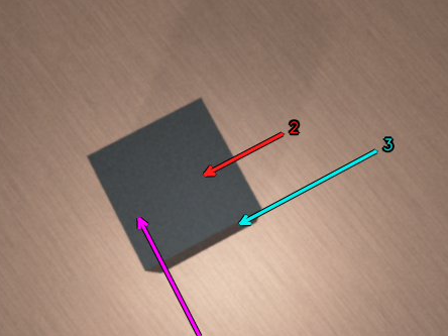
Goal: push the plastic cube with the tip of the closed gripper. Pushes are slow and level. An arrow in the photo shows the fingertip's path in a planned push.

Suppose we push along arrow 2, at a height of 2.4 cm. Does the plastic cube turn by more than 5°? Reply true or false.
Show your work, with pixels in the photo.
The push goes from [281, 134] to [205, 174].
In the photo, it goes mostly left.
The center of mass is at [179, 192].
The push's line passes through the center of mass.
Pushing left, through the center of mass, slides it with almost no turn.
Answer: false
